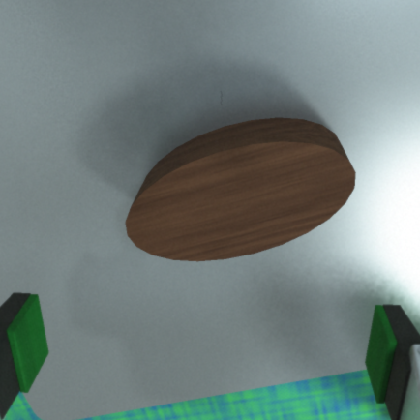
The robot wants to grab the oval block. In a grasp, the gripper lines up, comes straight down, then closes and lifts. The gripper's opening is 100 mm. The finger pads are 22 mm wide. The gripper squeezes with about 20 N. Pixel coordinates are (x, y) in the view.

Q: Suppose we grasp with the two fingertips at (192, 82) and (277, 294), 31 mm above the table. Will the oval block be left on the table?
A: No.
